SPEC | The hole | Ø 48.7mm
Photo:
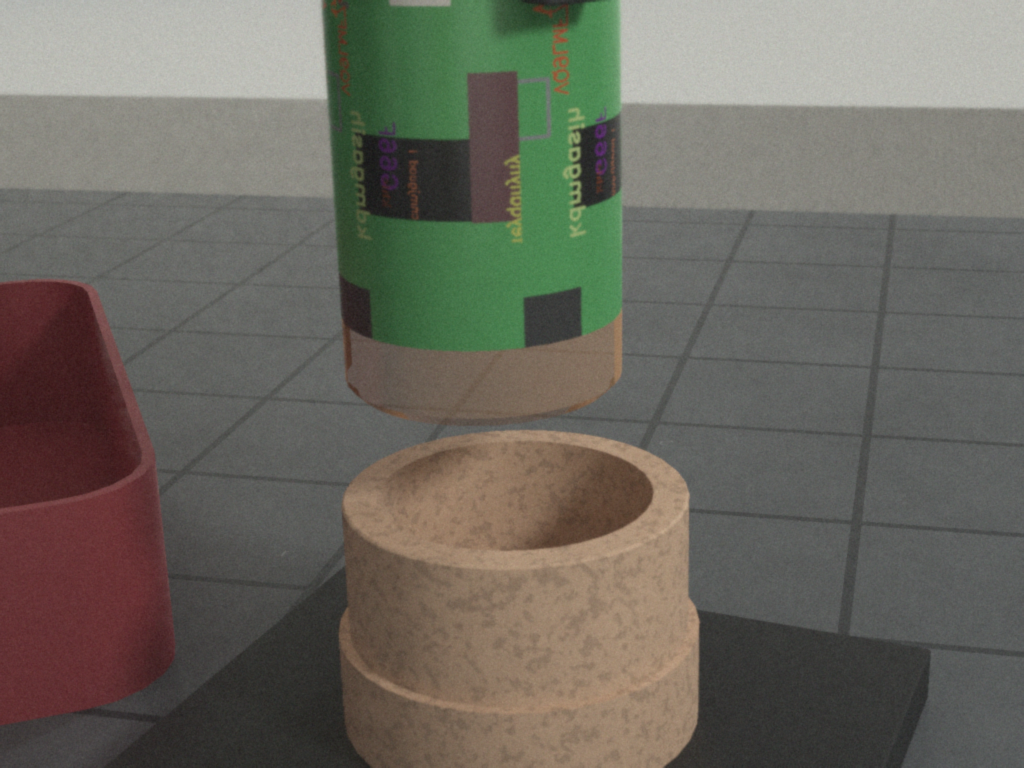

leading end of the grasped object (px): (484, 381)
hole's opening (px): (515, 491)
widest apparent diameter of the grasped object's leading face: 251 px
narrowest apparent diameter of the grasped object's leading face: 83 px
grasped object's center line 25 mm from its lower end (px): (479, 240)
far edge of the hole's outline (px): (512, 441)
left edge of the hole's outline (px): (377, 495)
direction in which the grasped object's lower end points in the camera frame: [0.03, 0.94, 0.33]
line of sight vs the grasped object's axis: 71 deg
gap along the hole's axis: 20.0 mm
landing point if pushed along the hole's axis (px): (487, 487)
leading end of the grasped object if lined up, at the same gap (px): (511, 384)
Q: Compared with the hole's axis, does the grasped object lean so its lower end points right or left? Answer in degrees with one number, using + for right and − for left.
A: 0
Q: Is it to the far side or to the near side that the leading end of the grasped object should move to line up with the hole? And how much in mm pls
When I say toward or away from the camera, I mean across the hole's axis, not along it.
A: 2.1 mm to the near side
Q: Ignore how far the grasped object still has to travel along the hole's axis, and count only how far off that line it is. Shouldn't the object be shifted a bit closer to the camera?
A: Yes
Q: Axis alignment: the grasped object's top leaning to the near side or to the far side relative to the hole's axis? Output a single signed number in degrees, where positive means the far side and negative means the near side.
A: 0
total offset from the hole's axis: 5.2 mm
